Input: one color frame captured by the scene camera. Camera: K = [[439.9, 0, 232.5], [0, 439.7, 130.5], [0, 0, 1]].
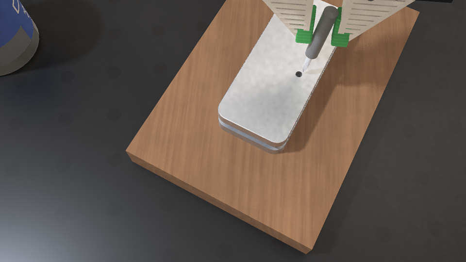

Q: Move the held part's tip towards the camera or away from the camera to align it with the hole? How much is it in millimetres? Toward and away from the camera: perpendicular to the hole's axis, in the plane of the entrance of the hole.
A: 2 mm towards
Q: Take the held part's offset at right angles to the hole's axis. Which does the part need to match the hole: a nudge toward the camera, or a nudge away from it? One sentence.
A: It needs a nudge toward the camera.
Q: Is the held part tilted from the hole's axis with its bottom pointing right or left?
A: Left
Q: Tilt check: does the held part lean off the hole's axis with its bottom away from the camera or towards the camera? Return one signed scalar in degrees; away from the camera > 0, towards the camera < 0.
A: -1
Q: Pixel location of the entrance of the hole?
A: [298, 74]
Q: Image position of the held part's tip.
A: [303, 71]
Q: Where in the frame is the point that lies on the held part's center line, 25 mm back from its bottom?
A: [312, 51]
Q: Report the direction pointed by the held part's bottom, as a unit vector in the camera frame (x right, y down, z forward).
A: [-0.09, 0.38, 0.92]
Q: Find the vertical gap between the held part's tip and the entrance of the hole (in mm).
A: 2
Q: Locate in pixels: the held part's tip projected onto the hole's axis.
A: [299, 72]
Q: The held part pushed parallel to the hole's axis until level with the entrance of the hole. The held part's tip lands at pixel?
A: [302, 73]
